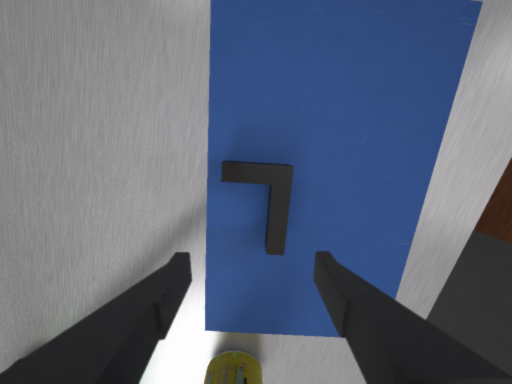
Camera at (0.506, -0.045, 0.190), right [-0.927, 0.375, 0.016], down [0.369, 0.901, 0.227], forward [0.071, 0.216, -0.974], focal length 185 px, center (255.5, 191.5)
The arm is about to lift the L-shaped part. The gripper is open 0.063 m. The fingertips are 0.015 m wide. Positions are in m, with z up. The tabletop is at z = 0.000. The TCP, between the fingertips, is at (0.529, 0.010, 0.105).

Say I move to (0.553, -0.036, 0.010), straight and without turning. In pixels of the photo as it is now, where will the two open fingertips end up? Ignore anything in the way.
(179, 176) and (244, 176)

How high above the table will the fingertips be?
0.010 m

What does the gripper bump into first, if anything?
The L-shaped part

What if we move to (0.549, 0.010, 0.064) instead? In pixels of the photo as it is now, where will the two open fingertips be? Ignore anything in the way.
(184, 241) and (269, 241)

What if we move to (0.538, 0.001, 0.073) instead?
(189, 230) and (282, 230)

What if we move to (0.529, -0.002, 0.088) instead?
(191, 231) and (298, 231)
